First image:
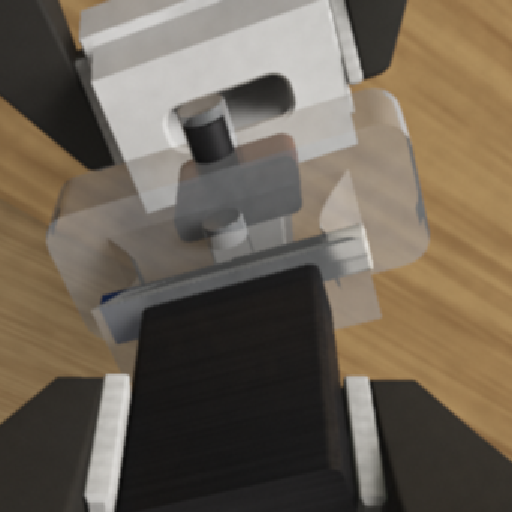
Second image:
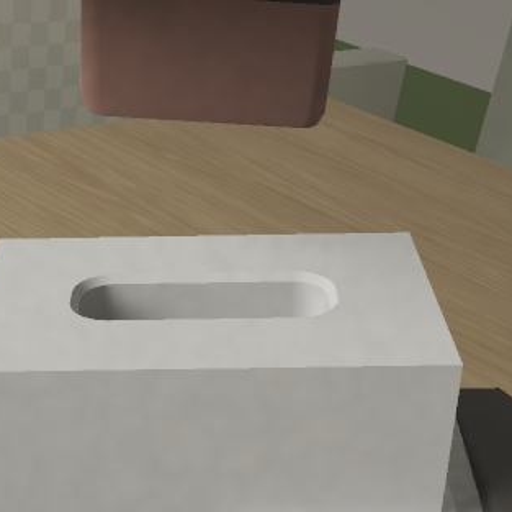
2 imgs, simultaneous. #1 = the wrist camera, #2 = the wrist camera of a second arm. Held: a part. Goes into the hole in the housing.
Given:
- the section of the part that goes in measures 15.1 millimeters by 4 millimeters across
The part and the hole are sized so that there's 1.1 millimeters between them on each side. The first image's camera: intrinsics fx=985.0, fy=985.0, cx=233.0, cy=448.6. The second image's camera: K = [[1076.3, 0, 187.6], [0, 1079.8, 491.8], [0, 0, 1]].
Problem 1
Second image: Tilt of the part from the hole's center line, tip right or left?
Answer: Left
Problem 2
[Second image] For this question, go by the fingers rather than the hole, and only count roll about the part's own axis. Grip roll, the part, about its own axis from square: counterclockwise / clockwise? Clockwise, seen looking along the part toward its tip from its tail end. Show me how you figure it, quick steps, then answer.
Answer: Across its tip, its midline runs from (88, 103) to (316, 117)
Square in the fingers, that would run from (96, 91) to (314, 130)
So it's rolled about 18° counterclockwise
Answer: Counterclockwise
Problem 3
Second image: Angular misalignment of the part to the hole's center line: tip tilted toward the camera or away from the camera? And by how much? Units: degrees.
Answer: 4 degrees away
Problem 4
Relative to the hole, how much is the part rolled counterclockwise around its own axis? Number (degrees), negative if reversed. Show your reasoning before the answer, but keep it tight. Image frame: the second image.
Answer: Across its tip, its midline runs from (88, 103) to (316, 117)
Matched to the hole, that would run from (88, 103) to (316, 117)
So it's rolled about 0°
Answer: 0
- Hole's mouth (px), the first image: (229, 113)
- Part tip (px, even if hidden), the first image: (238, 160)
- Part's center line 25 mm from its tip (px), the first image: (237, 259)
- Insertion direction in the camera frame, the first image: [-0.09, -0.68, 0.73]
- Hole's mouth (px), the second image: (203, 294)
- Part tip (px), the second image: (202, 110)
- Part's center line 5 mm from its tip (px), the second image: (208, 27)
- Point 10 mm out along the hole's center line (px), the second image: (201, 150)
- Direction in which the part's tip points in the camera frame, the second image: [-0.06, 0.77, 0.64]
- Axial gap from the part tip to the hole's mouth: 12.2 mm
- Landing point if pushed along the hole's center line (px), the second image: (204, 290)
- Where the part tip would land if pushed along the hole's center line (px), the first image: (230, 119)
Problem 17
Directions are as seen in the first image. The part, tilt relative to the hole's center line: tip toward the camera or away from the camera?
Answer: Away
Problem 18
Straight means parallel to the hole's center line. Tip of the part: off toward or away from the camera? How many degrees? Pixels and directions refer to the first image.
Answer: Away, 3°
